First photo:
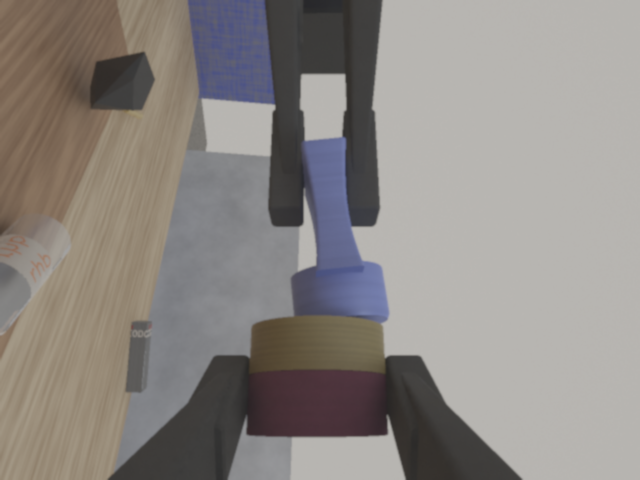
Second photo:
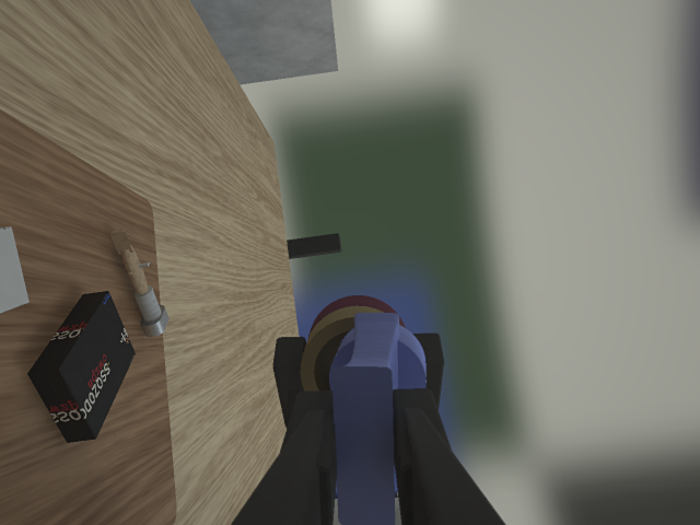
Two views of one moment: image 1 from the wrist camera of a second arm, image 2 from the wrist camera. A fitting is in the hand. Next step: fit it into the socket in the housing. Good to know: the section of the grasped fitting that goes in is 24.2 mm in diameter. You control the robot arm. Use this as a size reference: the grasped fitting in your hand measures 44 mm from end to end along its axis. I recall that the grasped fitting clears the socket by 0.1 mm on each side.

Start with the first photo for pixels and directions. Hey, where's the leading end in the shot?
(342, 324)
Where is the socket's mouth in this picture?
(317, 328)
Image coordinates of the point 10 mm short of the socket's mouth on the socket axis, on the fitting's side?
(317, 288)
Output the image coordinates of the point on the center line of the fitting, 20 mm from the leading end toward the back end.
(333, 250)
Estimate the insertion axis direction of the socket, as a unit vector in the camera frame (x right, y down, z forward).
[0.00, 0.94, -0.35]
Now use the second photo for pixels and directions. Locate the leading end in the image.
(380, 361)
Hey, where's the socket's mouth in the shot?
(358, 372)
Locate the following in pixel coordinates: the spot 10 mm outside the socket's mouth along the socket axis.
(357, 387)
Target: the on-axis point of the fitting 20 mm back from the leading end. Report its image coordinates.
(374, 393)
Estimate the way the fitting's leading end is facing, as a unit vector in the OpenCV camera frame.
[0.13, -0.20, 0.97]
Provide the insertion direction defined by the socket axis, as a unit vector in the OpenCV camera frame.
[0.02, -0.19, 0.98]
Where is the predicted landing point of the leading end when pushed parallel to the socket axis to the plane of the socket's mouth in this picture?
(380, 359)
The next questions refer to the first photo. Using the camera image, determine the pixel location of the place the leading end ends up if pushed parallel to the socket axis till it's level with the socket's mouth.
(342, 331)
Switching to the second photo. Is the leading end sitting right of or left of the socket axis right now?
Right
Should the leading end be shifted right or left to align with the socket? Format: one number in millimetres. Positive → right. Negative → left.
-6.4
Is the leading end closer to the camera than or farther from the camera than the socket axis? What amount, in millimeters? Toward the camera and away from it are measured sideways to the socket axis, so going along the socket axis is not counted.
3.6 mm closer
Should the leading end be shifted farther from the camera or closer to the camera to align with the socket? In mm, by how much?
3.6 mm farther
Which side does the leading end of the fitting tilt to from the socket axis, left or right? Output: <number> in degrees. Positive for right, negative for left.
6.4
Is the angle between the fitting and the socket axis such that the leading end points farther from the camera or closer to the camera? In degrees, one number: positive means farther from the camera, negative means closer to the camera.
-0.5
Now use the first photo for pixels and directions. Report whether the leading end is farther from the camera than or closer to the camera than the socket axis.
Farther
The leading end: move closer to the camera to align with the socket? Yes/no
Yes
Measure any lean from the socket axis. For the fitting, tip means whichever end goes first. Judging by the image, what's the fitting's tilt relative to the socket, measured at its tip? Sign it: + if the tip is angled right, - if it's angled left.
6.4°
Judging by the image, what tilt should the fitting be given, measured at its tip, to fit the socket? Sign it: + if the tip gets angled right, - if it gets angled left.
-6.4°
